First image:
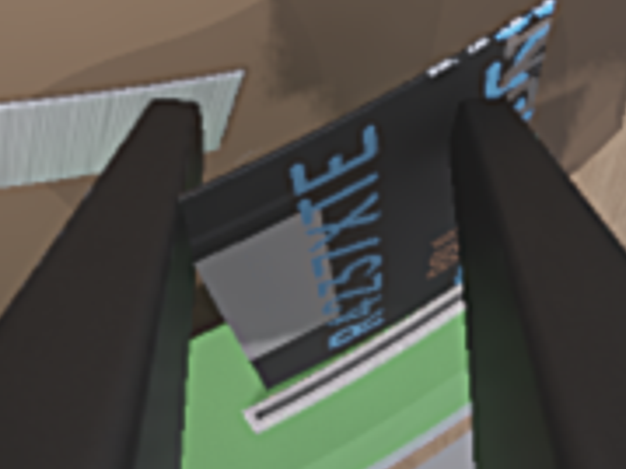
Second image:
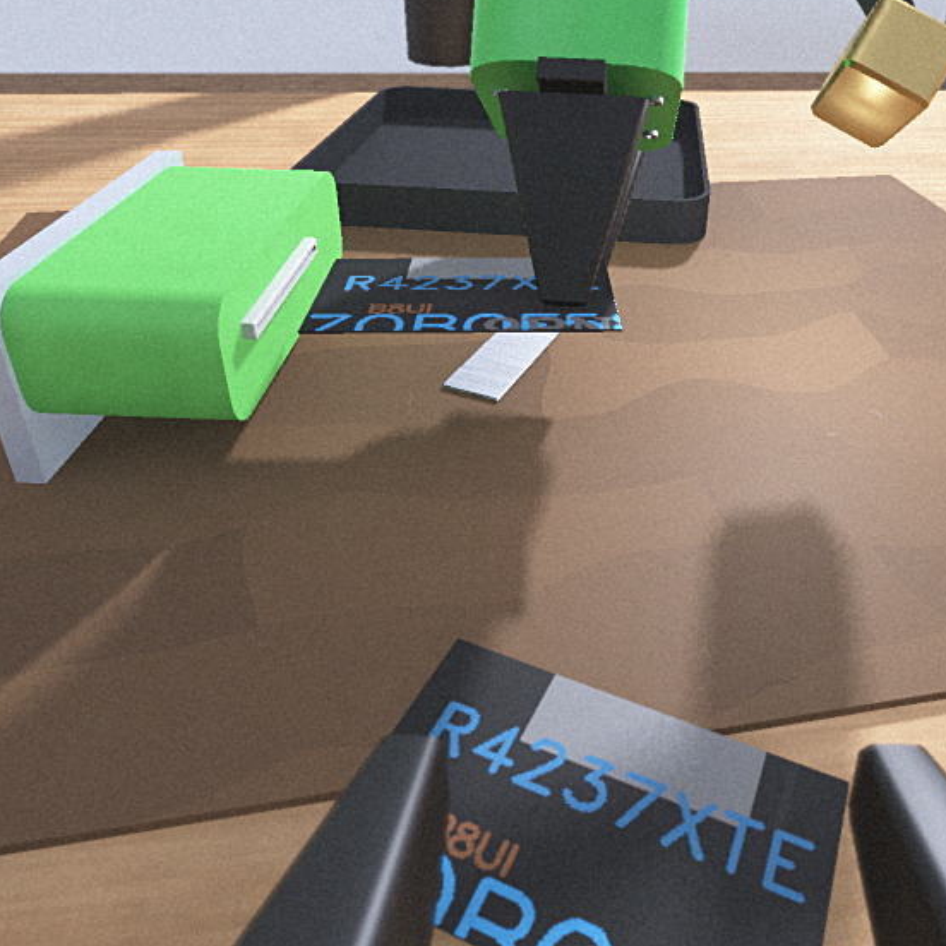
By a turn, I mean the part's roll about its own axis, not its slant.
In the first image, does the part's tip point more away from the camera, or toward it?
Away

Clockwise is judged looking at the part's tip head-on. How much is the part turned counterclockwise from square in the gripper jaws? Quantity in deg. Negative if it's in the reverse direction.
-29
